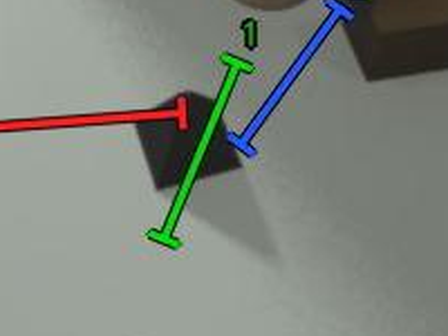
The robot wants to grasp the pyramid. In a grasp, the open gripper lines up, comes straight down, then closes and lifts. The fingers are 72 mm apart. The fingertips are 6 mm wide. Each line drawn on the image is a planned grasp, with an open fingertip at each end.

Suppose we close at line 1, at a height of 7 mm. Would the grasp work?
No.
